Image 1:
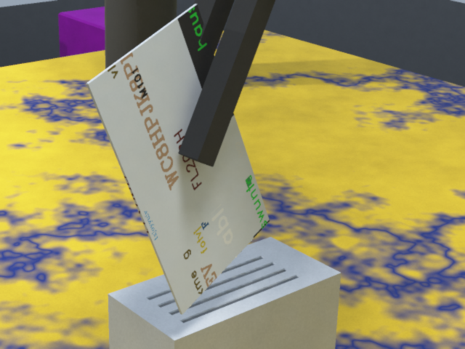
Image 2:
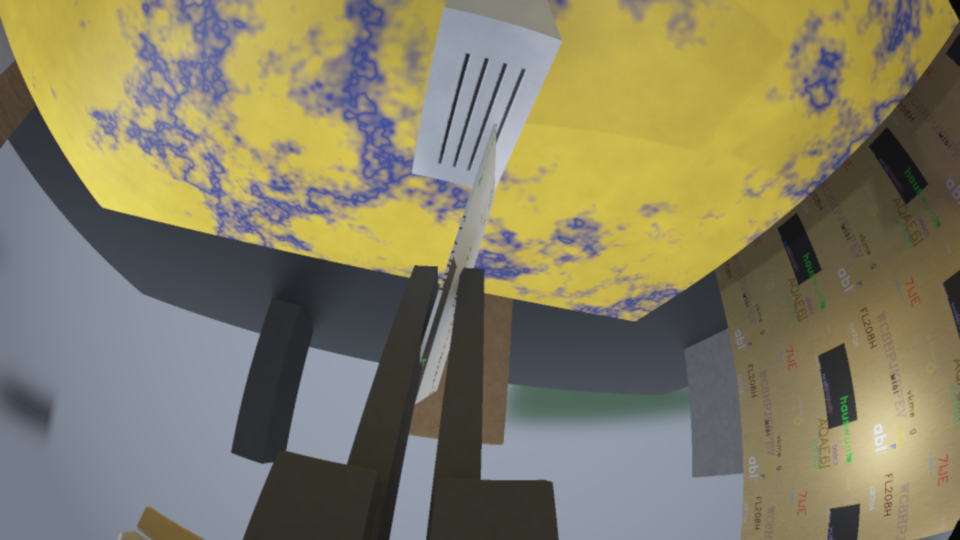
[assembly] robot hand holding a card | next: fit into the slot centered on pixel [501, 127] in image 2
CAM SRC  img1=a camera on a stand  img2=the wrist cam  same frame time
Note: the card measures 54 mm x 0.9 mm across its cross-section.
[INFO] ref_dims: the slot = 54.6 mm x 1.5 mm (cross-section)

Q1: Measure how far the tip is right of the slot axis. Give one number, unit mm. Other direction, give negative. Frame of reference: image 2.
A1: -2
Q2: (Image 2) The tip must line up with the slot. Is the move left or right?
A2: right
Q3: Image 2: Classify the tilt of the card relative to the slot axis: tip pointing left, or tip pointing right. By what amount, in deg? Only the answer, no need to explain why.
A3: right, 11°
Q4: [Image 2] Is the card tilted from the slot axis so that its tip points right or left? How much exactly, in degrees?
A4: right, 11°
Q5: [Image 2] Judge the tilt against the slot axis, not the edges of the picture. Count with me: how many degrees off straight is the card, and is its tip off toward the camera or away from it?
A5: 17 degrees, toward the camera.
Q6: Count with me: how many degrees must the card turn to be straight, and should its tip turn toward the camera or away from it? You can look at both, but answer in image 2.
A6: 17 degrees, away from the camera.
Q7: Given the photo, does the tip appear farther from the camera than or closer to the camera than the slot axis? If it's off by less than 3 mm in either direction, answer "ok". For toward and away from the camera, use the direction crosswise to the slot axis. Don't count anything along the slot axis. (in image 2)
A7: farther
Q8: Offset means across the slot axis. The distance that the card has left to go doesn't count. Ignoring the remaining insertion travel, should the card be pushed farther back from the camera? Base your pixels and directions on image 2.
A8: No.
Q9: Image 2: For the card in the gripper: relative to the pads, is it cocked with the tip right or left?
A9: right
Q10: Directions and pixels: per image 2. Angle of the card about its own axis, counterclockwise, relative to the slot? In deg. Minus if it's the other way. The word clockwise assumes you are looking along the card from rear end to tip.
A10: 13
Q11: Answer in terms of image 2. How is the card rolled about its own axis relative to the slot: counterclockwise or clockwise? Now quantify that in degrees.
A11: counterclockwise, 13°
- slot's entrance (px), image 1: (242, 297)
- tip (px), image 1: (227, 265)
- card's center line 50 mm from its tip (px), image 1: (181, 142)
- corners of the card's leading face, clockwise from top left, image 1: (265, 223), (267, 223), (185, 312), (183, 311)
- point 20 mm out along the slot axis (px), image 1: (244, 247)
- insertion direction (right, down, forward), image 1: [-0.03, 0.93, 0.37]
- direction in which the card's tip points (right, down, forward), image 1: [0.30, 0.84, 0.45]
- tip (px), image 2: (494, 167)
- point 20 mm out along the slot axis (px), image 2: (499, 159)
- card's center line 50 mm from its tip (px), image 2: (455, 294)
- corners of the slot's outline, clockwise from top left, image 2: (521, 70), (525, 71), (484, 173), (481, 172)
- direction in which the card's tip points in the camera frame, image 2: [0.28, -0.93, 0.23]
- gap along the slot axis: 16 mm
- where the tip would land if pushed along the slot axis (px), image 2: (496, 142)
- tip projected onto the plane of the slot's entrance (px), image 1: (226, 304)
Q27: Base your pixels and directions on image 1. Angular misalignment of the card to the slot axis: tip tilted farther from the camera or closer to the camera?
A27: farther
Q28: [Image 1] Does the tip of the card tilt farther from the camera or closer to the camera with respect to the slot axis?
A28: farther
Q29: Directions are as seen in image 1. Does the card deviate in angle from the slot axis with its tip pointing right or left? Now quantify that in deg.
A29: right, 18°
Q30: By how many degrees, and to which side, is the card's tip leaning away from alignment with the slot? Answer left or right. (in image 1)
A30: 18 degrees, right
